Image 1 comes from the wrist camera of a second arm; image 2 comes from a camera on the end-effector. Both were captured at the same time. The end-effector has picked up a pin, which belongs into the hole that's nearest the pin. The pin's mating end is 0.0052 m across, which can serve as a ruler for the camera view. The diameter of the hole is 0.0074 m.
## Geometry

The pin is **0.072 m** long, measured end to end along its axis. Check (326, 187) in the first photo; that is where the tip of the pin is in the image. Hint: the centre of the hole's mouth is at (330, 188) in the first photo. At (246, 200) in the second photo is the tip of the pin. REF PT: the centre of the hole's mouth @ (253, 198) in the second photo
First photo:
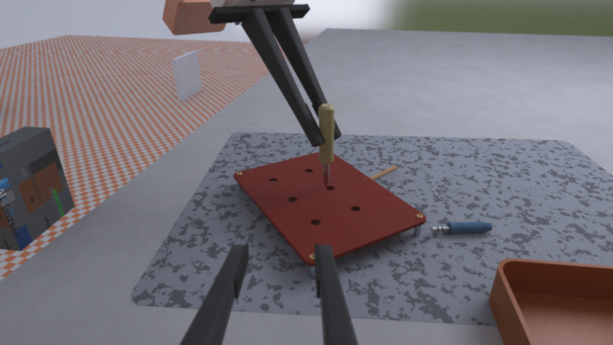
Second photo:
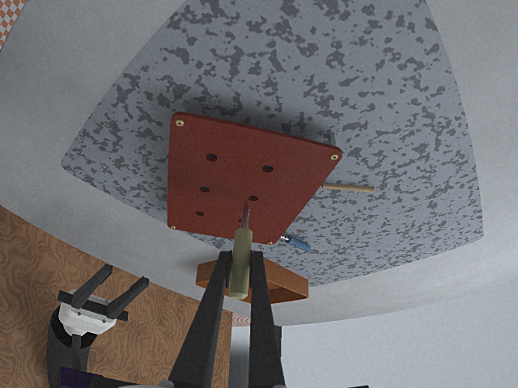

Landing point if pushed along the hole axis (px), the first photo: (326, 189)
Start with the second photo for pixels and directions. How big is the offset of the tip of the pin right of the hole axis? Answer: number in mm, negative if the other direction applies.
-4.7
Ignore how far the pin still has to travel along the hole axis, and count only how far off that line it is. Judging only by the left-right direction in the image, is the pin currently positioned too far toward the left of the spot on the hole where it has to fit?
Yes
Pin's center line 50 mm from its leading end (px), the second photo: (240, 265)
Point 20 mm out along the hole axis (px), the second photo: (252, 222)
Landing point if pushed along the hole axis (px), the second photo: (247, 197)
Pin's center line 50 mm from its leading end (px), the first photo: (326, 132)
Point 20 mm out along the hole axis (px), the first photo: (330, 167)
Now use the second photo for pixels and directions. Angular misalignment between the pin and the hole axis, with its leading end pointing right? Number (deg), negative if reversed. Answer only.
+1.3
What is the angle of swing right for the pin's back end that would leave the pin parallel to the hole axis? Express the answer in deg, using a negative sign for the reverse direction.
+1.3
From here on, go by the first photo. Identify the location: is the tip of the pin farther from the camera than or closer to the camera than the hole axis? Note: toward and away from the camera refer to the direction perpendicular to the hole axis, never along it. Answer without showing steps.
Closer
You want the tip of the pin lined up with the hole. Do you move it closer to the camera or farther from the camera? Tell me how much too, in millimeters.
Farther, 3.0 mm
